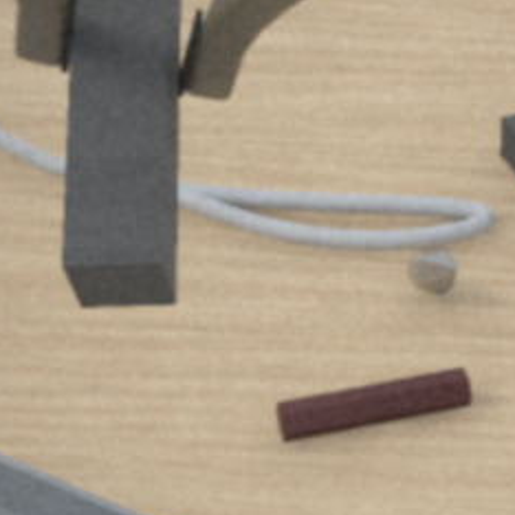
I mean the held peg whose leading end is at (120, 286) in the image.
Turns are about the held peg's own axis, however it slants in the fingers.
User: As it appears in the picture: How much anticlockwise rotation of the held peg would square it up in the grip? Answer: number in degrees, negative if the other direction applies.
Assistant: -15
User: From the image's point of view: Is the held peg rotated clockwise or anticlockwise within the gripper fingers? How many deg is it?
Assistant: 15° anticlockwise
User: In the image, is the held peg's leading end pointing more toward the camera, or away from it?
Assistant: Toward
